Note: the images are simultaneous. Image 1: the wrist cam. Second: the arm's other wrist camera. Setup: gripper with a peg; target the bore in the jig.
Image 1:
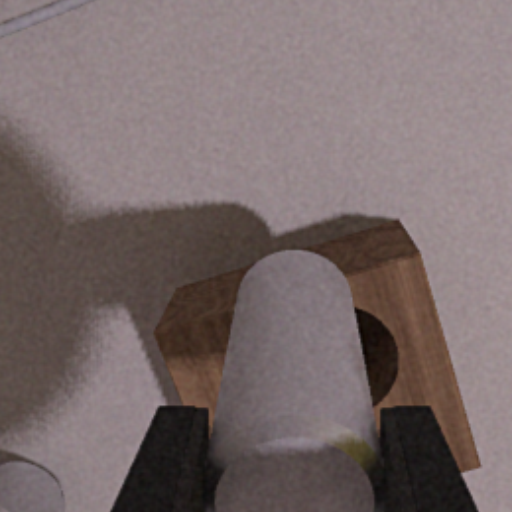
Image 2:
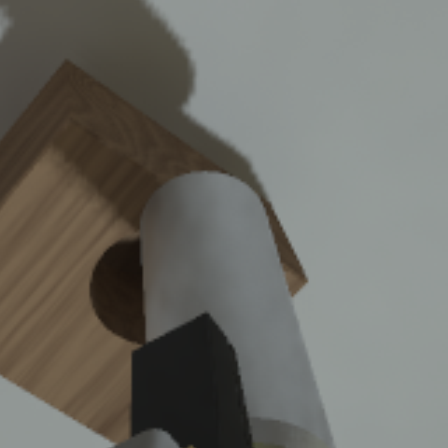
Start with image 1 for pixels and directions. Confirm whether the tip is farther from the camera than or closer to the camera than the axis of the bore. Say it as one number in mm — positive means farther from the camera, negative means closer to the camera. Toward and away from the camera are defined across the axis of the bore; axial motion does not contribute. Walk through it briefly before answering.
Image 1: tip at (294, 299), bore at (337, 363)
Image 2: tip at (202, 220), bore at (157, 287)
Let g be the gap along the axis, d the offset away from image 1's camera, and s the offset to the right in image 1
s ≈ -8.4 mm
In image 1 it looks -14.7 mm out along the axis: 0.43 g + 0.9 d + 0.06 s = -14.7
In image 2 it looks 11.4 mm across the axis (right is positive): -0.89 d + 0.46 s = 11.4
Solving: g = 2.9 mm, d = -17.2 mm
So: -17.2

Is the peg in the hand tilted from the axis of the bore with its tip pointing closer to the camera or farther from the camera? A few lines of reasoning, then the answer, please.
Tip at (294, 299)
50 mm back along its center line: (294, 440)
If it were straight, that would be at (294, 414)
The difference has a component of 26.8 px farther from the camera
At about 6.05 px/mm, that's 26.8 / 6.05 = 4.4 mm
Its back end leans asin(4.4 / 50) = 5° that way, so its tip points closer to the camera
So: closer

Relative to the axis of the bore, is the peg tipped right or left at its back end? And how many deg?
0°

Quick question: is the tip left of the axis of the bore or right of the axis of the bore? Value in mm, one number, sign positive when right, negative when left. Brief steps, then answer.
Tip at (294, 299), bore at (337, 363)
Gap along the axis ≈ 3.3 mm
Pushed straight in, it lands at (294, 294)
Its miss has a component of 37.4 px left
Scale that way ≈ 4.43 px/mm
Offset = 37.4 / 4.43 = 8.4 mm
So: -8.4
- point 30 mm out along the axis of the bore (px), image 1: (347, 432)
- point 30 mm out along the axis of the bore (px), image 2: (179, 392)
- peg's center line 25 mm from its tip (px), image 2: (217, 305)
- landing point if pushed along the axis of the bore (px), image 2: (199, 212)
